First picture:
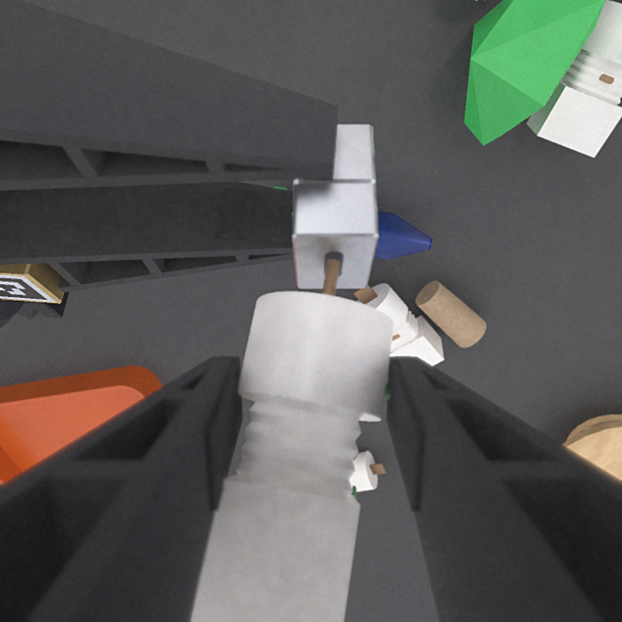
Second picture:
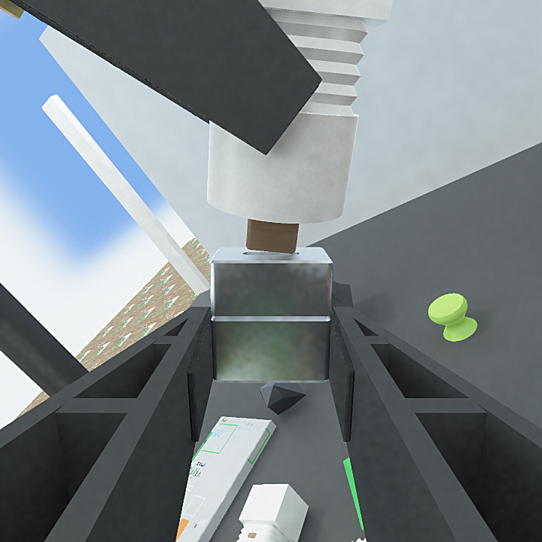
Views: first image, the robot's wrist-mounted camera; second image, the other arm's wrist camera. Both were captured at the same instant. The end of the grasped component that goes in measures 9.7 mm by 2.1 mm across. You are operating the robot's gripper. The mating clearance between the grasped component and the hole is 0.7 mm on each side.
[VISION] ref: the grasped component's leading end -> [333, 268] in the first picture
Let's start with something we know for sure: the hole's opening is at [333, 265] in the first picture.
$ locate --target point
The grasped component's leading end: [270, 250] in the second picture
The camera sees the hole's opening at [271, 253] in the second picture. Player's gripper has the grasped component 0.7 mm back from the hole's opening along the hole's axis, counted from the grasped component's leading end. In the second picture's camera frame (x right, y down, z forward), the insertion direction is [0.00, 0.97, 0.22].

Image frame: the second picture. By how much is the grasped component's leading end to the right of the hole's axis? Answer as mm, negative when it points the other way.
-0.1
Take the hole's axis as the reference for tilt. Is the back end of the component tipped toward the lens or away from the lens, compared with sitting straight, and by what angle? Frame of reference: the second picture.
Toward the lens, 10°
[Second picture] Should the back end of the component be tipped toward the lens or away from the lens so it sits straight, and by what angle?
Away from the lens, 10°
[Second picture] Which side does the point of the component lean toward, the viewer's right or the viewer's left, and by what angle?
The viewer's left, 5°
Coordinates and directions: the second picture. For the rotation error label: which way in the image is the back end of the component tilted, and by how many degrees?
Right, 5°
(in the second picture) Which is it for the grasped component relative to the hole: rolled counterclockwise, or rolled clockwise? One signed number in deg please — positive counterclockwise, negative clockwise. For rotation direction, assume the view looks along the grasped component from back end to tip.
0
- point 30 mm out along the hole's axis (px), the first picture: [336, 428]
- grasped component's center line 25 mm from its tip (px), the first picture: [309, 402]
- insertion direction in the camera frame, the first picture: [0.00, -0.93, 0.36]
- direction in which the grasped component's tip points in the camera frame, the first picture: [0.18, -0.95, 0.27]
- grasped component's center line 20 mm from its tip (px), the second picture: [281, 143]
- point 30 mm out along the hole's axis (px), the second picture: [271, 88]
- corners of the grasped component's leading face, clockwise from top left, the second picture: [247, 246], [293, 250], [294, 254], [247, 249]
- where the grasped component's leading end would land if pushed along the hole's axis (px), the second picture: [270, 253]
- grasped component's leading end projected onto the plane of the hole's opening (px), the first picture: [333, 265]
